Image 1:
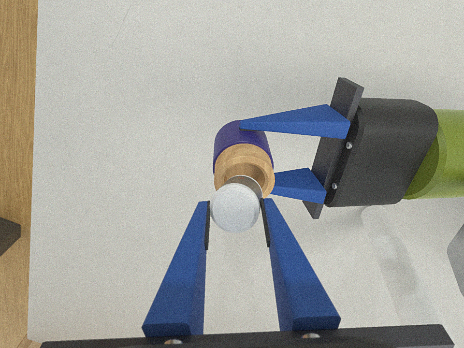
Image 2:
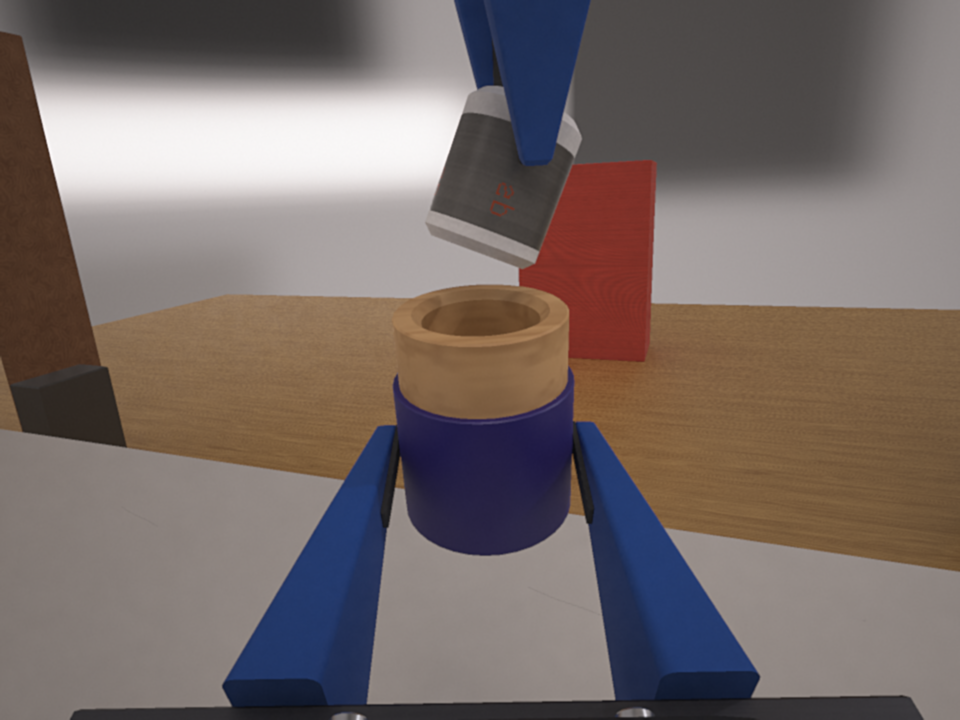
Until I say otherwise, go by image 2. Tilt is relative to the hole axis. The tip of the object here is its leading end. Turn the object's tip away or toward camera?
away

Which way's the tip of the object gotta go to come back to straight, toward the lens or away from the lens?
Away

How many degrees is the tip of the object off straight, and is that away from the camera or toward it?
14°, toward the camera

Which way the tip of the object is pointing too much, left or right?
It points too much to the left.

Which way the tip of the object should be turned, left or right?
It should be turned to the right.

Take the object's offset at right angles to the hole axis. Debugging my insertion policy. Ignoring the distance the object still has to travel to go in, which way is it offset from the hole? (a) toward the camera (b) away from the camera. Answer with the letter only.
b

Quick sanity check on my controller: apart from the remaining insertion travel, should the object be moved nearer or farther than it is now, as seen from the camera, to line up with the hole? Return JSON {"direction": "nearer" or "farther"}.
{"direction": "nearer"}

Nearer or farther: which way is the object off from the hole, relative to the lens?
Farther
